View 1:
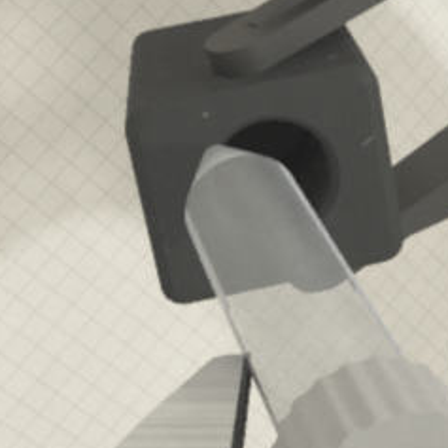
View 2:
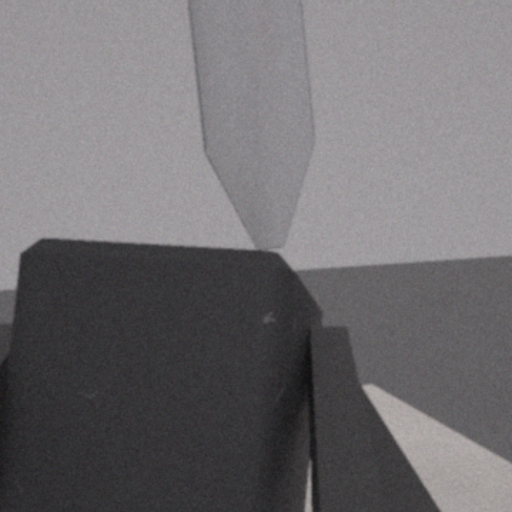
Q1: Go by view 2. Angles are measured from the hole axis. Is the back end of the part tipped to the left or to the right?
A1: left

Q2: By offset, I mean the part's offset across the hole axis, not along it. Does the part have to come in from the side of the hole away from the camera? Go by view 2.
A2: Yes

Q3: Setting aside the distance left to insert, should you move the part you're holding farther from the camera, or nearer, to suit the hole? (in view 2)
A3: Nearer

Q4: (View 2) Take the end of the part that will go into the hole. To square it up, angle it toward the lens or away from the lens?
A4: Toward the lens

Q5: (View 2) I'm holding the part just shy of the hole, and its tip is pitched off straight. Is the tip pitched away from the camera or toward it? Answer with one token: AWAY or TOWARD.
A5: AWAY

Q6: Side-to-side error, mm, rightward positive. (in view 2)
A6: 8.6 mm
